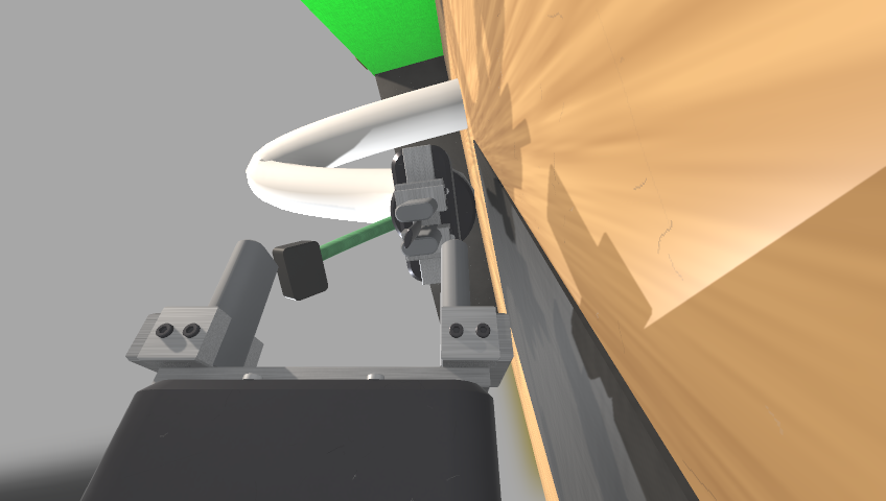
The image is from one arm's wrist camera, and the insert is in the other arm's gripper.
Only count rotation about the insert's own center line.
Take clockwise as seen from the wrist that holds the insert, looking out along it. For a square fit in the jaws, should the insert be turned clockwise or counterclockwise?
Clockwise
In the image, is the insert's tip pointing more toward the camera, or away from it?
Toward
